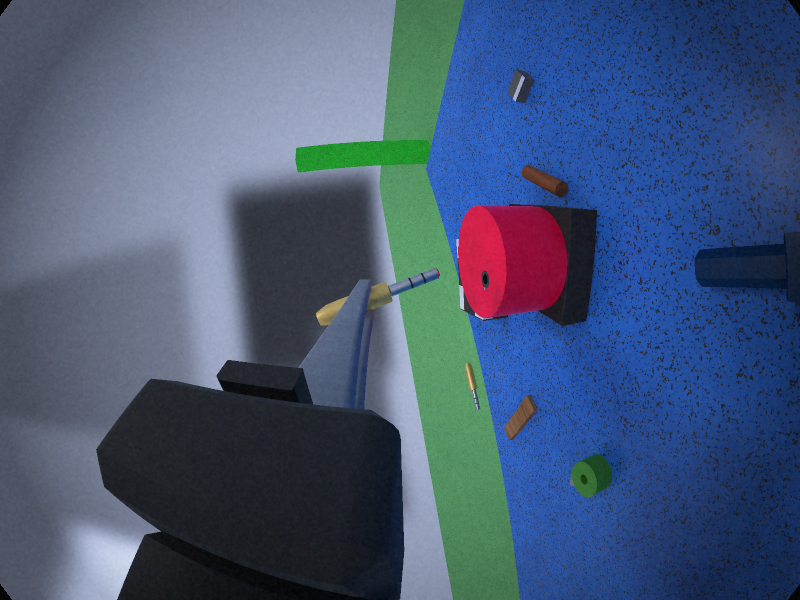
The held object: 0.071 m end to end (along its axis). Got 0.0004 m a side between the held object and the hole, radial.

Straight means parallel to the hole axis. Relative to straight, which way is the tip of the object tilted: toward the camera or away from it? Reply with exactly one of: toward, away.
toward
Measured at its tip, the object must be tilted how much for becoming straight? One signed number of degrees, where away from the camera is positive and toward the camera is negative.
+1.9°
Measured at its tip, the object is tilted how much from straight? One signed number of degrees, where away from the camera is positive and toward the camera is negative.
-1.9°
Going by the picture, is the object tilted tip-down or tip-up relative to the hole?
tip-up
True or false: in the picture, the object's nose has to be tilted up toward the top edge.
False
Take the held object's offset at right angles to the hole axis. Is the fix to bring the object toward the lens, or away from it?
Away from the lens, 21 mm.
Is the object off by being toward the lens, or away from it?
Toward the lens, 21 mm.
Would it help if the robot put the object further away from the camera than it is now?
Yes
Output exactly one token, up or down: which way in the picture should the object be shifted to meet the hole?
down
